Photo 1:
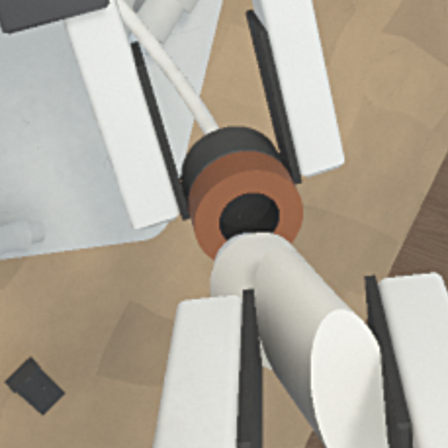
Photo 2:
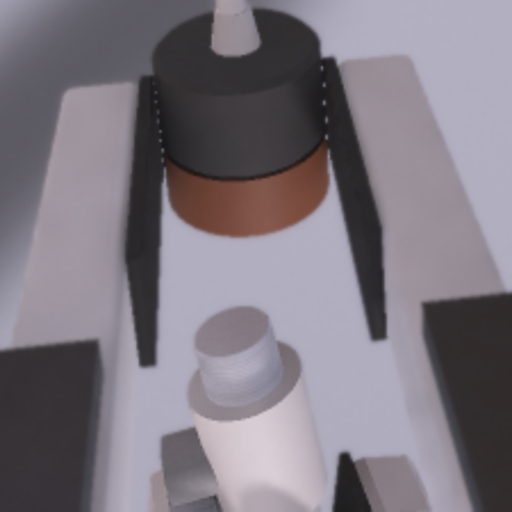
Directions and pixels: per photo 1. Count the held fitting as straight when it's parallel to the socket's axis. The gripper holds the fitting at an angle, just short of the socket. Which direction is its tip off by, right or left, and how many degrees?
Left, 9.6 degrees
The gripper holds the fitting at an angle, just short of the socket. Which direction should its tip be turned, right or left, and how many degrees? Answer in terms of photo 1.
Right, 9.6 degrees
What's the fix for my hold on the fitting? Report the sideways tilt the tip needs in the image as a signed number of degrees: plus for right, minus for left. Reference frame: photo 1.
9.6°
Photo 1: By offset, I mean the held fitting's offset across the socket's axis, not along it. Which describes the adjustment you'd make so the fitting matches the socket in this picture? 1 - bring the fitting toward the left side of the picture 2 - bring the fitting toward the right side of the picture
2
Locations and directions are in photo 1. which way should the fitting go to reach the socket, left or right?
right
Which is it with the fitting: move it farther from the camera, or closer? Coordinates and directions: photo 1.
Move it farther from the camera, 5.8 mm.
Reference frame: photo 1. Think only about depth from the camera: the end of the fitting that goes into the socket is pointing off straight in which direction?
Away from the camera
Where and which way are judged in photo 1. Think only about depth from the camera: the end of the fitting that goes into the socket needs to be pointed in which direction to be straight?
Toward the camera
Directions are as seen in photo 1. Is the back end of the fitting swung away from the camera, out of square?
No
